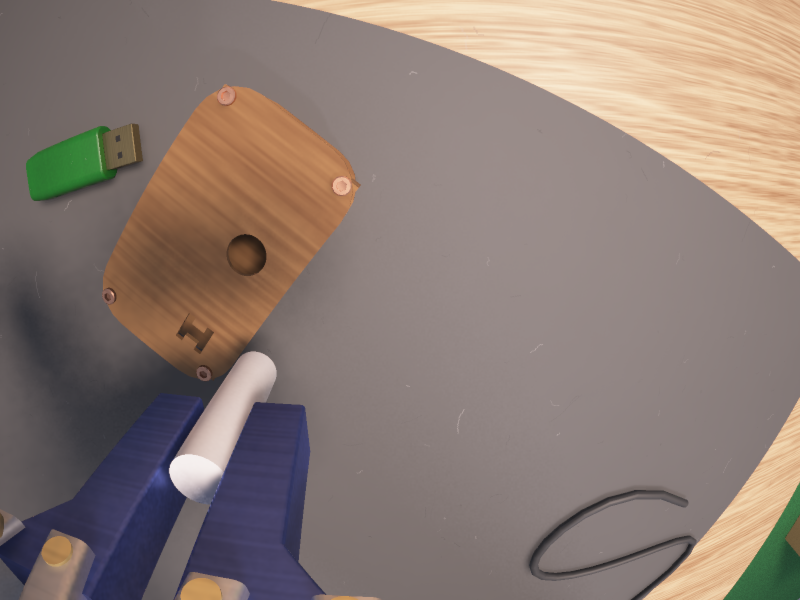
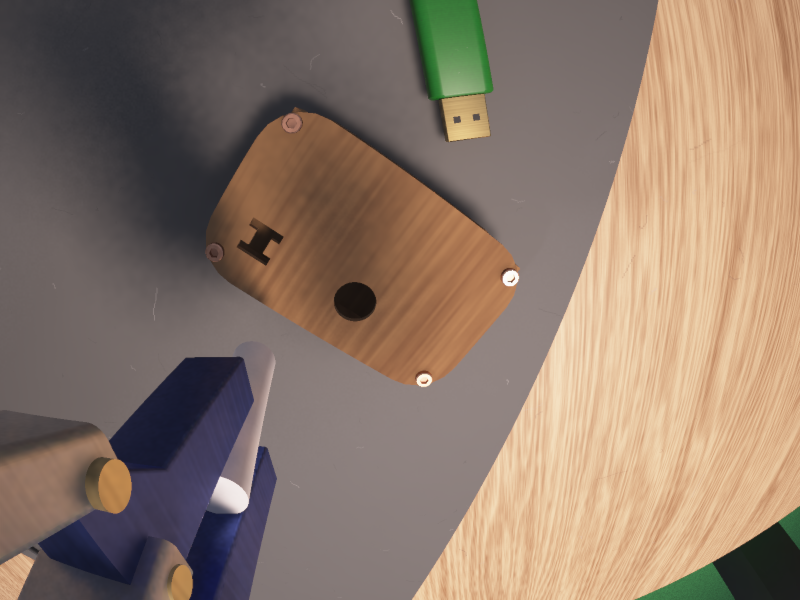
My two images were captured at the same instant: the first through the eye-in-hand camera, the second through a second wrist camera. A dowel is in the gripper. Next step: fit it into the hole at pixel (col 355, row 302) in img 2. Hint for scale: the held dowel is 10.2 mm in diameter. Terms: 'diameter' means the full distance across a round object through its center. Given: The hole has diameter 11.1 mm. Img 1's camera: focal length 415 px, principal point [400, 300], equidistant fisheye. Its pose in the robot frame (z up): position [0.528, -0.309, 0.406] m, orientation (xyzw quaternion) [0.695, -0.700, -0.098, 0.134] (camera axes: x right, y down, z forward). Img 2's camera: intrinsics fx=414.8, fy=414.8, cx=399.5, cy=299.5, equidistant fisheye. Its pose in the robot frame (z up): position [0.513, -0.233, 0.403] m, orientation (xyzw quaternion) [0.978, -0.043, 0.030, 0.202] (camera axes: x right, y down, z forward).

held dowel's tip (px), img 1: [255, 371]
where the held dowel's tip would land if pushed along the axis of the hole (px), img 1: [272, 341]
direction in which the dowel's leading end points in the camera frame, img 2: [-0.13, -0.41, 0.90]
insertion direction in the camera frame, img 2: [-0.08, -0.39, 0.92]
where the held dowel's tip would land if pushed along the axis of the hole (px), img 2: [269, 326]
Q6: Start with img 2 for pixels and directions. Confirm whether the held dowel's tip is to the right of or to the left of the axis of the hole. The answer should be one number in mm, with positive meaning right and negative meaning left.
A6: -20.2
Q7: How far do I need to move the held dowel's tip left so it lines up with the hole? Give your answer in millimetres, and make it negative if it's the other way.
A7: -20.2
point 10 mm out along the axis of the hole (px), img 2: [354, 318]
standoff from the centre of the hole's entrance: 17.4 mm
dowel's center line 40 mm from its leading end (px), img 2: [217, 494]
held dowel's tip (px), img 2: [254, 360]
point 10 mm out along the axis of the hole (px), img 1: [233, 264]
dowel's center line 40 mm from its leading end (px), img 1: [199, 479]
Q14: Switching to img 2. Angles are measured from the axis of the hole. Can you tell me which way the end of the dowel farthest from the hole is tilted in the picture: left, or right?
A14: Right
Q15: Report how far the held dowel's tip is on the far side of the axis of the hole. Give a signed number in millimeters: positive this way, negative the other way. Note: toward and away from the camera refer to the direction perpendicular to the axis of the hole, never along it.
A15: 13.9
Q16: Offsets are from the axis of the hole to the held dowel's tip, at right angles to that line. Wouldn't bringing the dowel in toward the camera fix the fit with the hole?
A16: Yes
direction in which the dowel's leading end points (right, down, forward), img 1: [-0.08, -0.27, 0.96]
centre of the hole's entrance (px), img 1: [246, 255]
